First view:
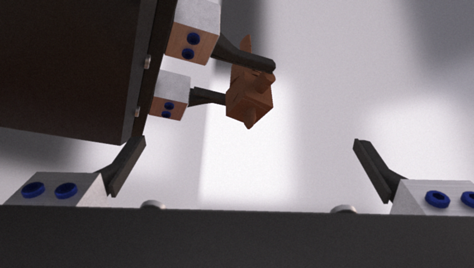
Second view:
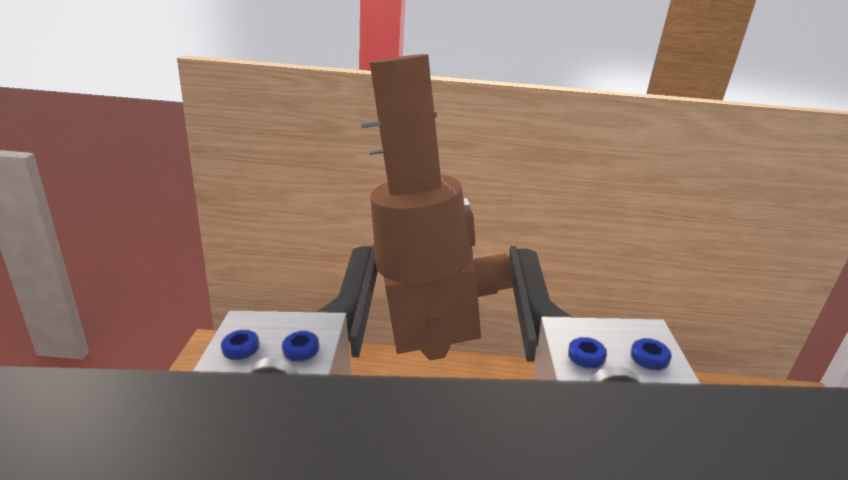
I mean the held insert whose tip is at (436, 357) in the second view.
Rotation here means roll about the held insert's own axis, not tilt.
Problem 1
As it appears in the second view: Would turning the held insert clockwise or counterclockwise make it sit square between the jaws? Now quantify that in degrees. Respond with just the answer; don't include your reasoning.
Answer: Clockwise, 11°
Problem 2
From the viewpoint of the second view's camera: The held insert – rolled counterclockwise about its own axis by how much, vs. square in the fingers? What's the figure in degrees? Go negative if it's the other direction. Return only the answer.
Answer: 11
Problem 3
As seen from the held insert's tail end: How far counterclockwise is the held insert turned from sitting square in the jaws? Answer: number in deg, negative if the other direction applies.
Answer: 11
